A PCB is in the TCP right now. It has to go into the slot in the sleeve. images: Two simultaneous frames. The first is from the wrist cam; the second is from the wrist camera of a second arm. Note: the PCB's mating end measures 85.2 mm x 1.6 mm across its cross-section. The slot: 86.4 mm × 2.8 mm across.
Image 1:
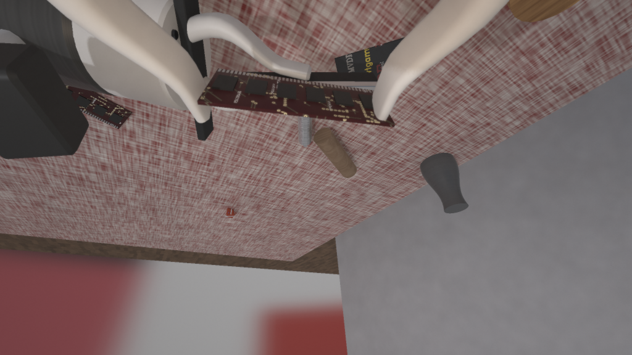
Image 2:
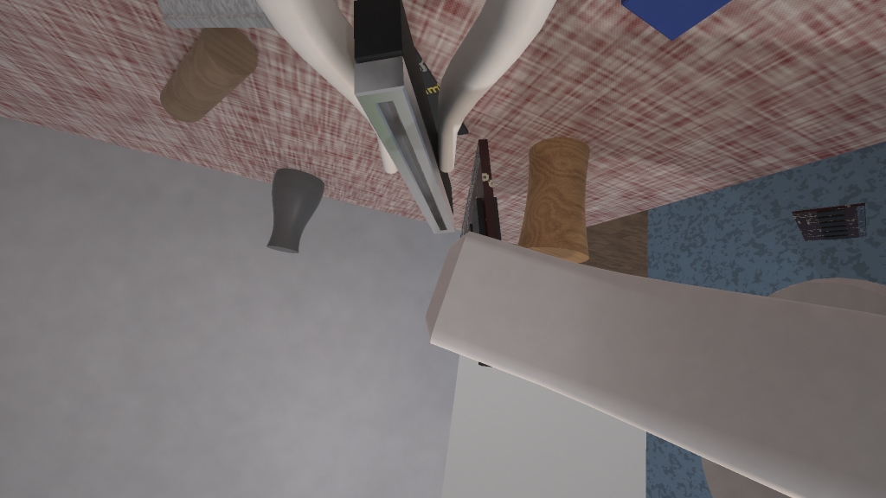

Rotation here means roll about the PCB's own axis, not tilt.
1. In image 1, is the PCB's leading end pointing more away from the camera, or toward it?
away
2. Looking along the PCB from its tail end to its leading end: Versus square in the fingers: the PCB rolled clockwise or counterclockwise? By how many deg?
clockwise, 8°
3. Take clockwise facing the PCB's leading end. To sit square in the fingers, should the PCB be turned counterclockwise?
no
